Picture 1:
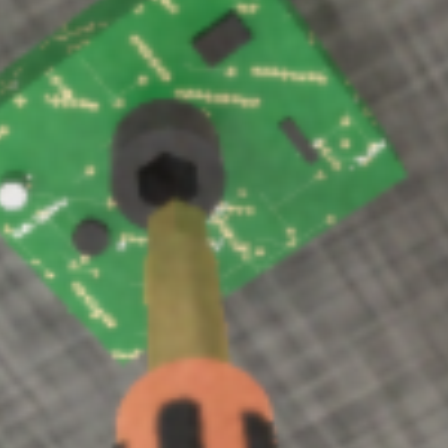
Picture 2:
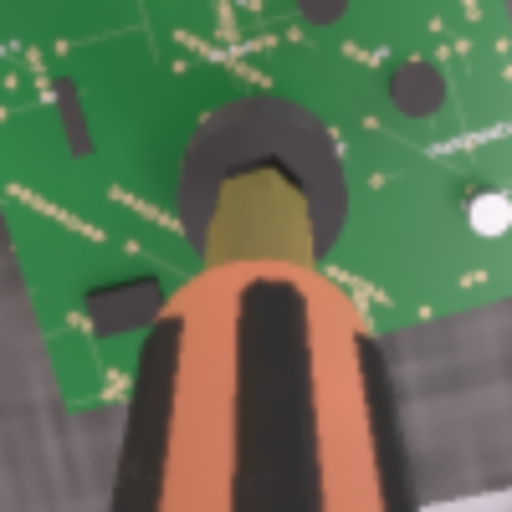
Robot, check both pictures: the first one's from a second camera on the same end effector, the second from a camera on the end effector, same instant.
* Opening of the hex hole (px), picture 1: x=168, y=182
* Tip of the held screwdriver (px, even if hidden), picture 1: x=177, y=227
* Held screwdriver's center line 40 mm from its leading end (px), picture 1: x=193, y=411
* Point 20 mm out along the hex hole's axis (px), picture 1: x=173, y=252
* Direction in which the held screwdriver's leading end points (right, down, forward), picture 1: [-0.07, -0.39, 0.92]
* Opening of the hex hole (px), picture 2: x=262, y=201
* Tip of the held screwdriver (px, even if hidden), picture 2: x=258, y=212
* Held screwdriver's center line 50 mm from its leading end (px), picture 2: x=260, y=407
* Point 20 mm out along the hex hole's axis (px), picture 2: x=263, y=257
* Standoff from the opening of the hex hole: 1.08 cm
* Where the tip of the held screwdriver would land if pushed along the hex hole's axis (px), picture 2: x=258, y=184
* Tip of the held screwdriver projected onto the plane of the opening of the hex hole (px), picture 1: x=174, y=191
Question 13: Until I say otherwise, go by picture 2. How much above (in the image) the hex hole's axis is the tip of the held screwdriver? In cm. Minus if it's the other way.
0.16
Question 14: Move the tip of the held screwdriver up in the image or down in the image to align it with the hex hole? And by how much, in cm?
Down, 0.16 cm
